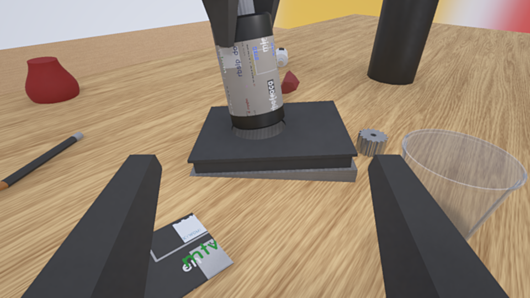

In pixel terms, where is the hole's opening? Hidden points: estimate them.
(258, 125)

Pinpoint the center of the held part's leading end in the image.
(258, 121)

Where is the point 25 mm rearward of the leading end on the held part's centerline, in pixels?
(254, 95)

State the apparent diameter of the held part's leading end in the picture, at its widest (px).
49

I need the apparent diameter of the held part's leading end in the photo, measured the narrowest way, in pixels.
14

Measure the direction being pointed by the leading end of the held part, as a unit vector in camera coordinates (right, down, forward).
[0.16, 0.91, 0.39]

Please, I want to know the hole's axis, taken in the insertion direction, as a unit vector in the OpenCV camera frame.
[0.06, 0.84, 0.54]

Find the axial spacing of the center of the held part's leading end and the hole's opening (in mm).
4.9

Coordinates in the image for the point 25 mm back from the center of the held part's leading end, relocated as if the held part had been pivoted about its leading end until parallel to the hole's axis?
(256, 96)

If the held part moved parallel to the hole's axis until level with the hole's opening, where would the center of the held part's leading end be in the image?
(259, 125)

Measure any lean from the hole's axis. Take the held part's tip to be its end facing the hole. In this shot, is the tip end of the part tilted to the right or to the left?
It's tilted to the right.

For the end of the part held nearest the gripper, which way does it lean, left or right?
left

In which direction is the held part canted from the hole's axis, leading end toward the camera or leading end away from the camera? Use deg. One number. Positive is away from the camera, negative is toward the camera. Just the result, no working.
-10

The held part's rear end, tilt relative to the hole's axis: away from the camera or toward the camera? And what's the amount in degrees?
10° away
